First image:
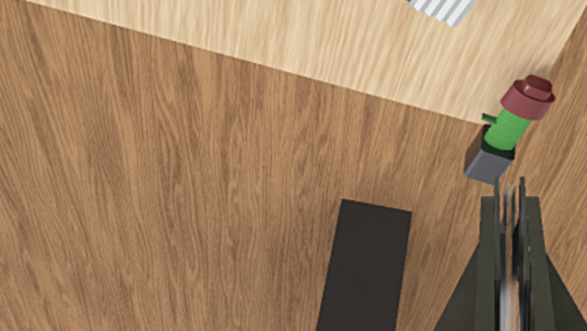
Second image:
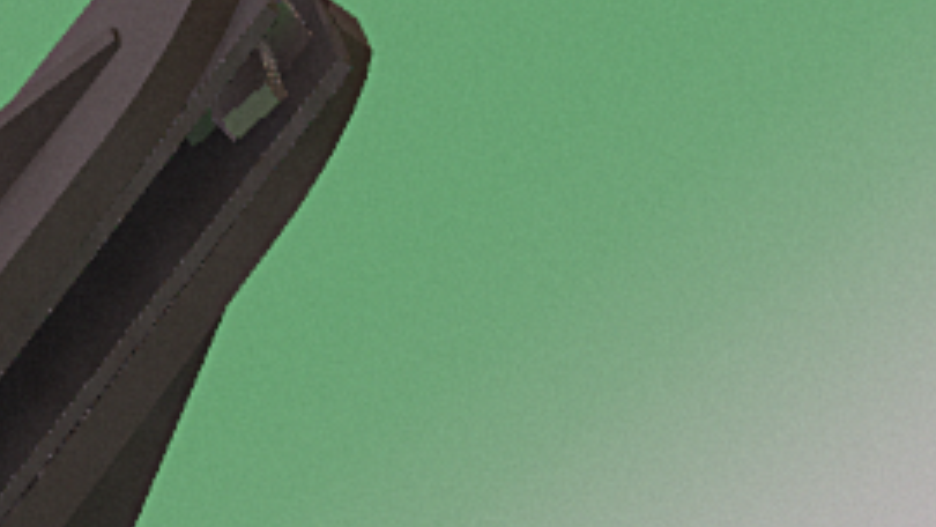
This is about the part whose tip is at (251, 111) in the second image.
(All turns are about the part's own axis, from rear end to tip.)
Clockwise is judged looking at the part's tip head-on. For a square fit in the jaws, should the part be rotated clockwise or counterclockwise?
Counterclockwise
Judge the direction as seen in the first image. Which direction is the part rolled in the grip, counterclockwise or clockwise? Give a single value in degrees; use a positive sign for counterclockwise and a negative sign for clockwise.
-12
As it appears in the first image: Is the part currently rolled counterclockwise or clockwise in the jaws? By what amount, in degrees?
Clockwise, 12°
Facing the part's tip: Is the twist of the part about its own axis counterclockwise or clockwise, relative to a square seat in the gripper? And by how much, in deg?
Clockwise, 12°
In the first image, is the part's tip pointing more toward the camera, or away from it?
Toward
